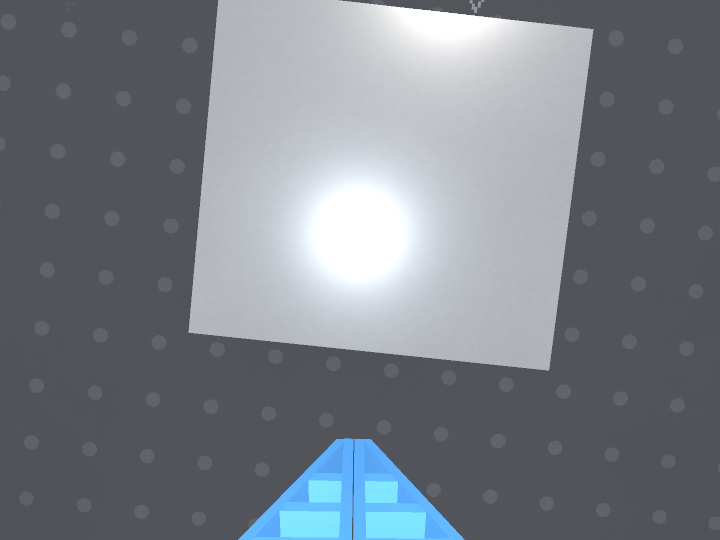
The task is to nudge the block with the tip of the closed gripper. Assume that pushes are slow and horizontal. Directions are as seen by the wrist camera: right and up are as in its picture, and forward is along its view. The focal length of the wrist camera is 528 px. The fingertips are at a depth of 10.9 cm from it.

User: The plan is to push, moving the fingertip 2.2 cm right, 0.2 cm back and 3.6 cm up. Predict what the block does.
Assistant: It slides, and turns counterclockwise by about 20° (seen from above).
